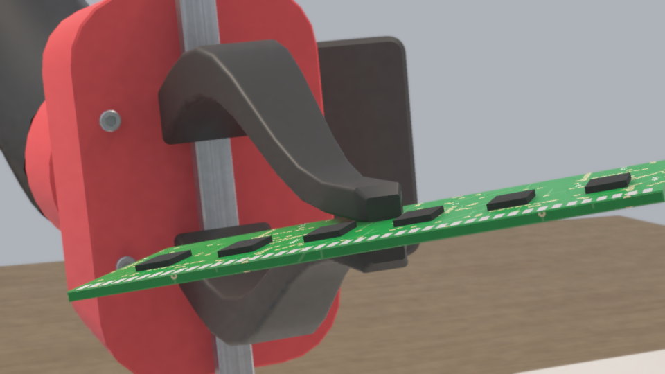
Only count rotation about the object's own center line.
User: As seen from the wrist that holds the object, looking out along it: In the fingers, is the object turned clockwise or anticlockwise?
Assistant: clockwise

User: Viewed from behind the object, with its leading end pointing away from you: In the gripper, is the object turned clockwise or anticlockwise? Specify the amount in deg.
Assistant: clockwise, 7 degrees

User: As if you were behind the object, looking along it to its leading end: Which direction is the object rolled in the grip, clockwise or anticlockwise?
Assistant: clockwise
